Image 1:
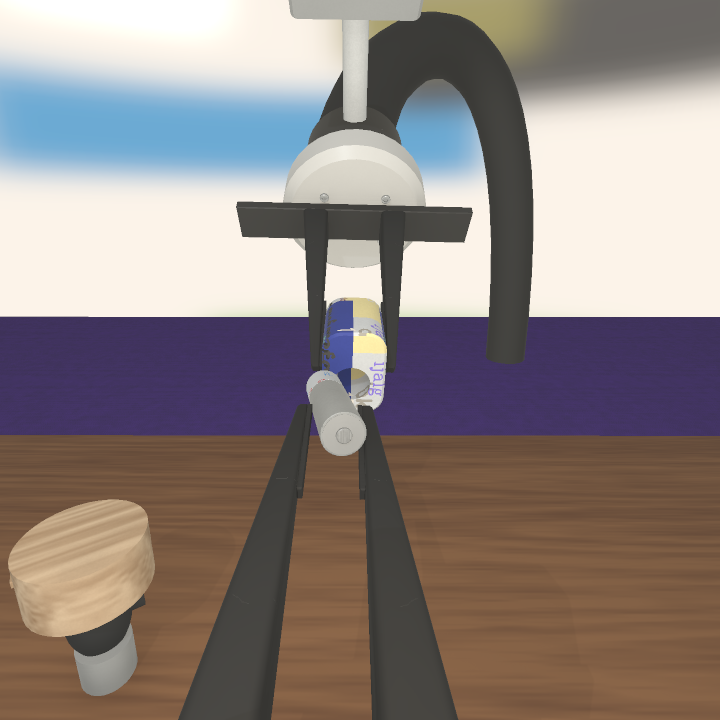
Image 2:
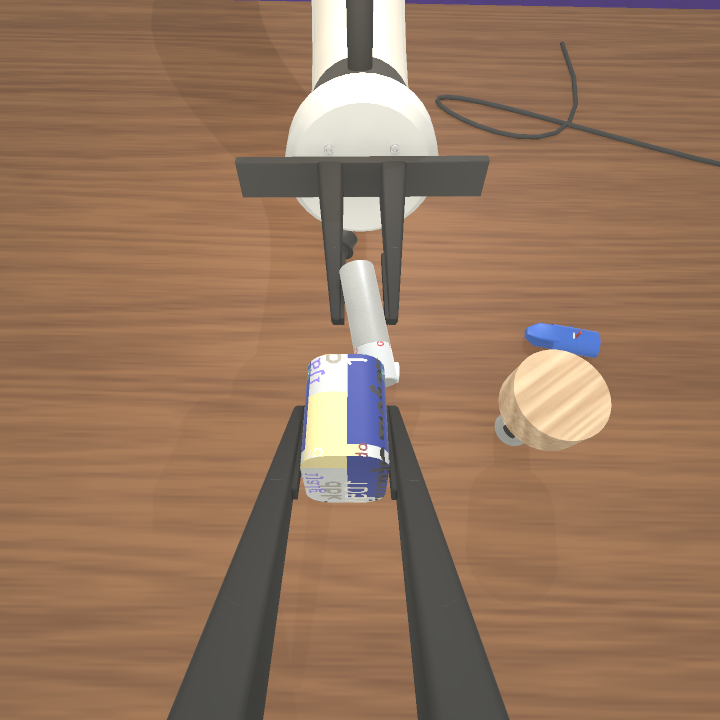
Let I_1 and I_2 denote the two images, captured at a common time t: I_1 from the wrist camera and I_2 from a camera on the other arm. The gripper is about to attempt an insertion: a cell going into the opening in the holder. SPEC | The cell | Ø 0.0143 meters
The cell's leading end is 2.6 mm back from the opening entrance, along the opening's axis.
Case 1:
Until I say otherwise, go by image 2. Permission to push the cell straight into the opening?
Not yet. Swing the cell's back end 9.3° right and 17.9° farther from the camera, pivoting on its tip. Shift the cell 11.5 mm left. Then guide it straight in.
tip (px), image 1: [323, 386]
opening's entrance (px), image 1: [351, 384]
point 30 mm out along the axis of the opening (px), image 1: [351, 431]
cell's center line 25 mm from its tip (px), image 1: [332, 407]
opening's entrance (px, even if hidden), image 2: [348, 390]
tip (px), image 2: [379, 384]
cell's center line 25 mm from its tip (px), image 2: [367, 323]
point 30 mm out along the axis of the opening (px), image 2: [349, 328]
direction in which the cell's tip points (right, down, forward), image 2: [0.17, 0.93, -0.34]
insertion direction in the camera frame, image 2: [-0.01, 0.79, -0.61]
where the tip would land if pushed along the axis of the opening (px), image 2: [379, 390]
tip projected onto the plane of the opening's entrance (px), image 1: [323, 383]
